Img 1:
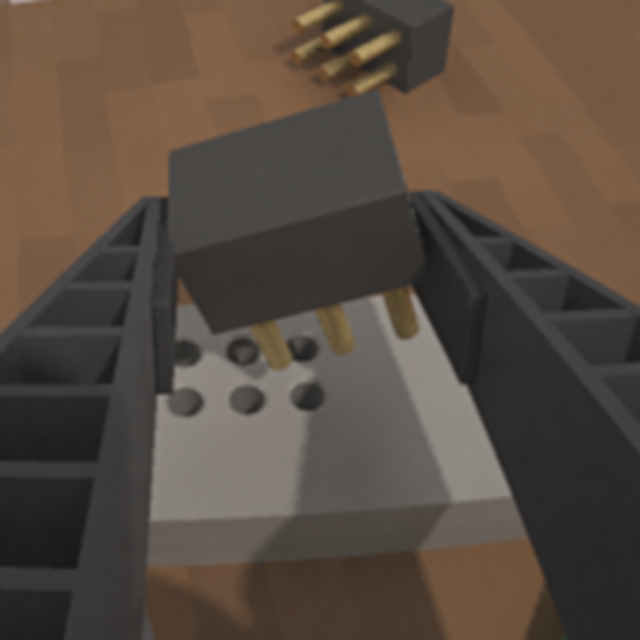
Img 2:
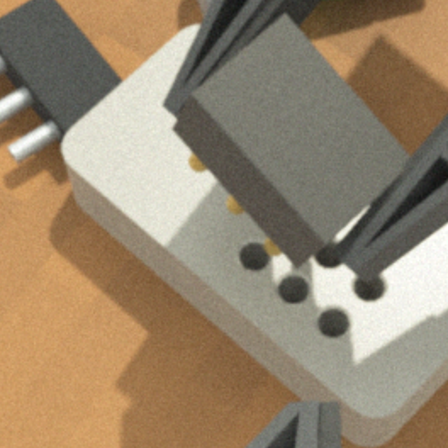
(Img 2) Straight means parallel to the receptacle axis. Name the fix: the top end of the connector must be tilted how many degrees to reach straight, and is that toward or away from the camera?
13 degrees away from the camera
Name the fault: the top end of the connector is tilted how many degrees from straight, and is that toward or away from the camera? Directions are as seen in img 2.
13 degrees toward the camera
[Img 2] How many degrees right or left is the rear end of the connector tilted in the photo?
14° right.
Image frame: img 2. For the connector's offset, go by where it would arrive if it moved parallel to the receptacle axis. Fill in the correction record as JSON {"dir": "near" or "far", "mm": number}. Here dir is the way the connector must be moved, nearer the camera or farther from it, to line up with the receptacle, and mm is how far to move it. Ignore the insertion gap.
{"dir": "near", "mm": 11.8}
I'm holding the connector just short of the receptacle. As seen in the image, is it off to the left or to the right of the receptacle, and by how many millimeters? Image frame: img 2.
To the left, 12.7 mm
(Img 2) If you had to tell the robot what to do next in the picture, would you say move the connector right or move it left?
I'd say move it right.
